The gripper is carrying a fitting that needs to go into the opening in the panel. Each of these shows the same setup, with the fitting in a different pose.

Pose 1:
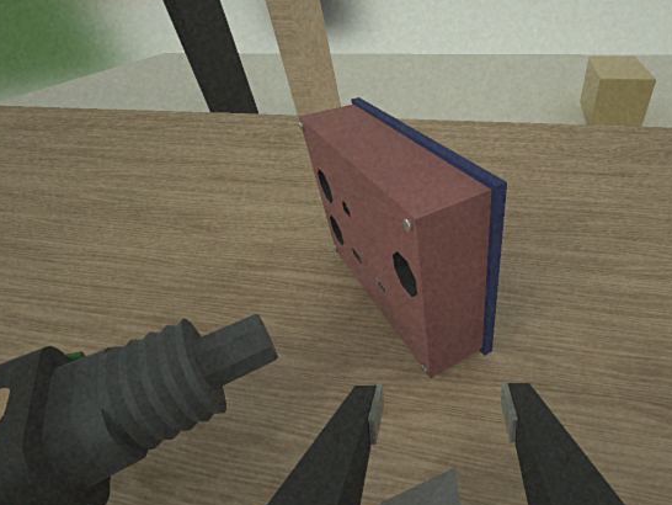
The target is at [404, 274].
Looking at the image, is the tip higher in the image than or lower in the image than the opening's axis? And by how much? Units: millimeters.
0.2 mm higher
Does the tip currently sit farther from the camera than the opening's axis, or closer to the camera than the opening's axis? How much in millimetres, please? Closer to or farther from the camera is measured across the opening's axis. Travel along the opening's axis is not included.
0.2 mm closer
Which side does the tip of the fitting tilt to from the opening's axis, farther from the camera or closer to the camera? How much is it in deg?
0°
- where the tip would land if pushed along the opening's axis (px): [404, 274]

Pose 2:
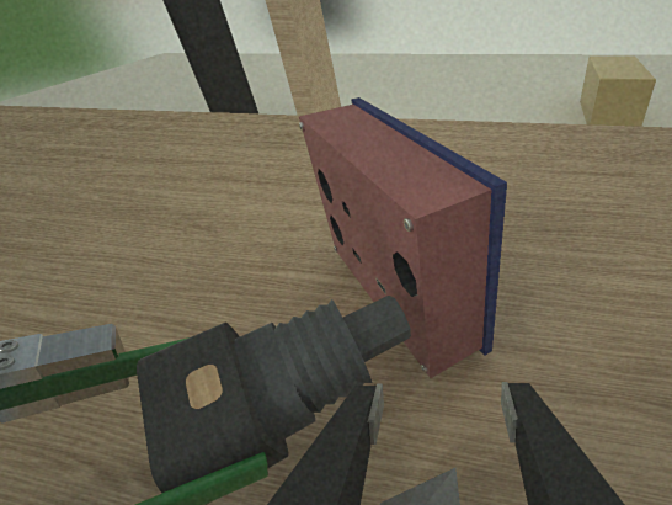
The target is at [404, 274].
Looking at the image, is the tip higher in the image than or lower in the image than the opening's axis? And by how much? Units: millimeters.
18.0 mm lower
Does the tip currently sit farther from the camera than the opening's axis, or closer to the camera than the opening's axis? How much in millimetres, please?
4.7 mm closer
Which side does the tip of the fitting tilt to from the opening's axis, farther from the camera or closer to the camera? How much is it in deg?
4° closer
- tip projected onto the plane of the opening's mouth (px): [422, 304]

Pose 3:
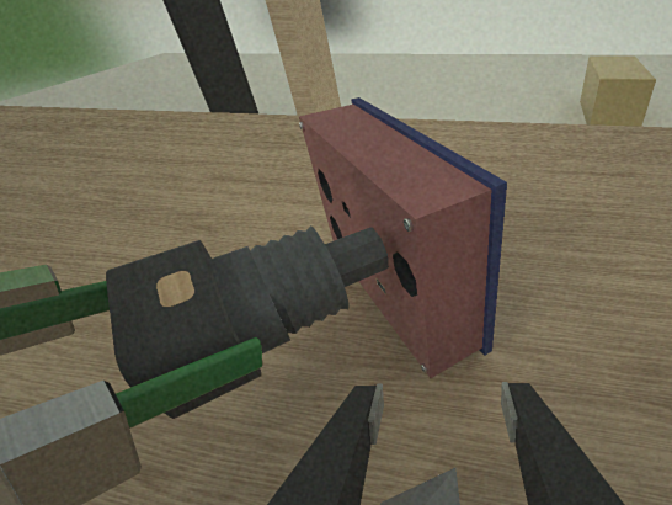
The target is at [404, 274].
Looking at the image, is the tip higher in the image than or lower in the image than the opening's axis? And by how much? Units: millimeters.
18.0 mm higher
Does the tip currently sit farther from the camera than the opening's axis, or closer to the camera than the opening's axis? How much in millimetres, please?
3.9 mm closer
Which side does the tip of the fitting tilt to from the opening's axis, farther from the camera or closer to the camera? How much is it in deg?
0°
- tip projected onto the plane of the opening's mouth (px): [392, 241]

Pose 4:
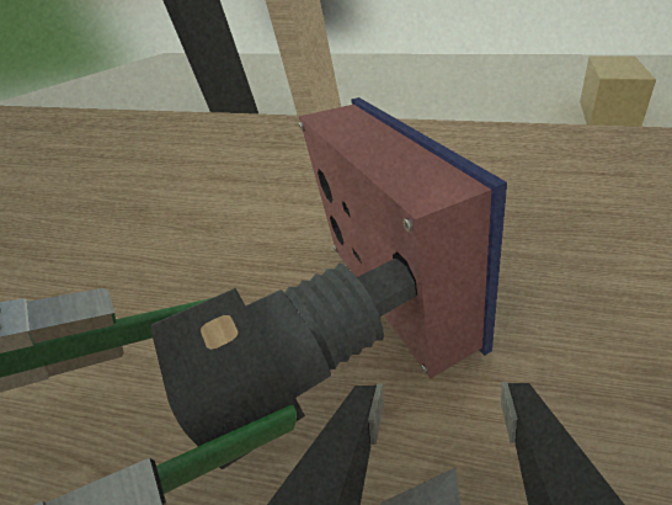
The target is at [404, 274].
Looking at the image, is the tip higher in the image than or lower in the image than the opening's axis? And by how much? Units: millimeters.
1.5 mm lower
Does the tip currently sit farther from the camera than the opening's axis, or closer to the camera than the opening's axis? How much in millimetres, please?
1.8 mm closer
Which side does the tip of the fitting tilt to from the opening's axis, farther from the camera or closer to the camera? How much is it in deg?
4° farther
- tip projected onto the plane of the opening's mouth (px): [406, 276]

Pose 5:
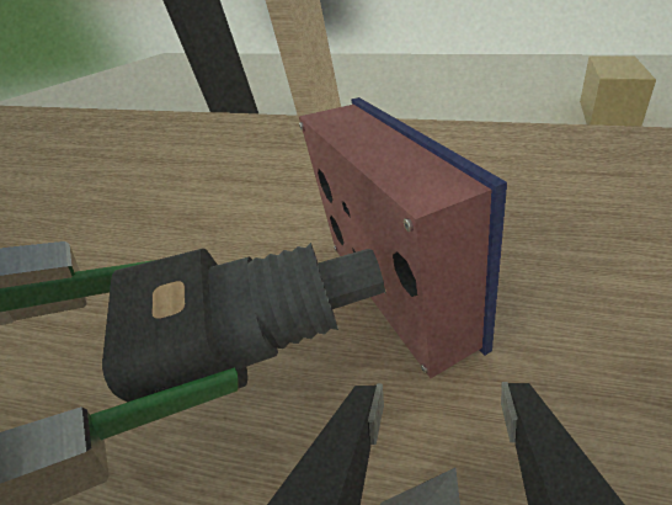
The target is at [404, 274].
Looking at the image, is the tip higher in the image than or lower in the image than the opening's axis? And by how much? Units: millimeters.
7.8 mm higher
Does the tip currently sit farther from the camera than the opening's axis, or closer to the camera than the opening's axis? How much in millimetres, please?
5.9 mm closer
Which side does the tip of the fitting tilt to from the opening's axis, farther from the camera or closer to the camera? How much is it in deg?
8° closer
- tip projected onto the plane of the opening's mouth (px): [401, 259]

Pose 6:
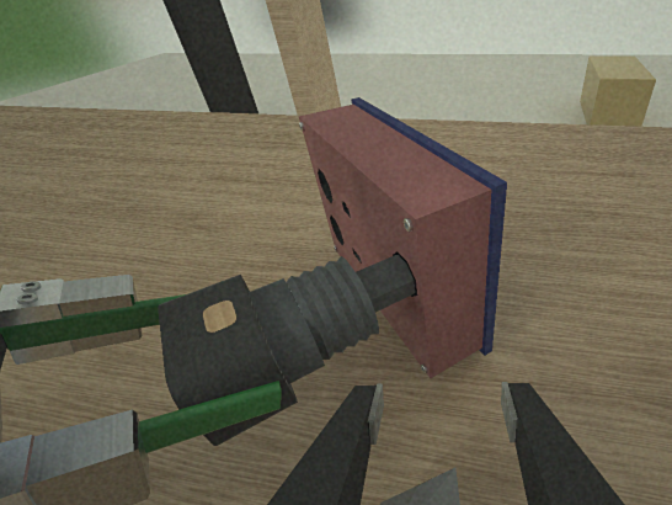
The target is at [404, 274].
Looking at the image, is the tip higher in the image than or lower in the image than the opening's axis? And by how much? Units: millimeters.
0.0 mm
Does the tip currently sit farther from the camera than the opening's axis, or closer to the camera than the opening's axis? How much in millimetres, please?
0.0 mm
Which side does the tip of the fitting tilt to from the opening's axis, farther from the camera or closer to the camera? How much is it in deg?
0°
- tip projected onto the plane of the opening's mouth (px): [404, 274]

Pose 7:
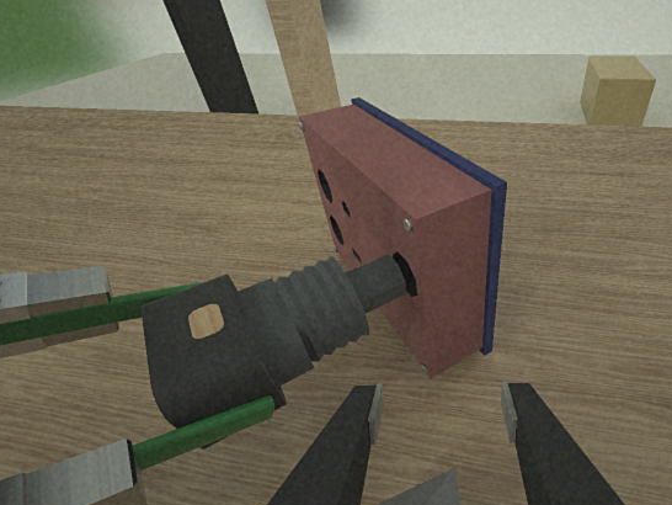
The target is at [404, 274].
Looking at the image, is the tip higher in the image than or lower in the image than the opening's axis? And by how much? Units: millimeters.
2.1 mm higher
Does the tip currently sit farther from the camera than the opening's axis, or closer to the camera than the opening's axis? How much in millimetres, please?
0.6 mm closer
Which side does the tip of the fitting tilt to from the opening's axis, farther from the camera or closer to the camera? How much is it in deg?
0°
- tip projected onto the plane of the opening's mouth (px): [403, 270]

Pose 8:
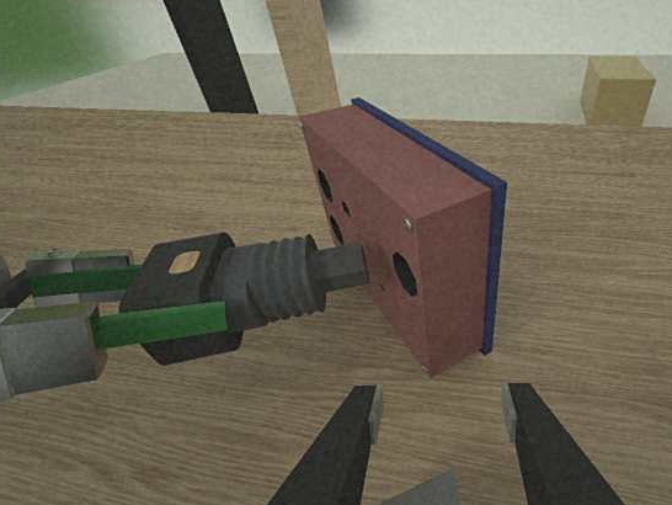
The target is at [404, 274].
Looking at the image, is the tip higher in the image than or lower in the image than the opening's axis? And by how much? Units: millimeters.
13.9 mm higher
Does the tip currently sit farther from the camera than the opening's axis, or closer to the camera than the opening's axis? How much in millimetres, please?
13.7 mm farther
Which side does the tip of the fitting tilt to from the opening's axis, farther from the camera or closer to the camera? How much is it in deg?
17° closer
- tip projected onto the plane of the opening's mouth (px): [387, 254]
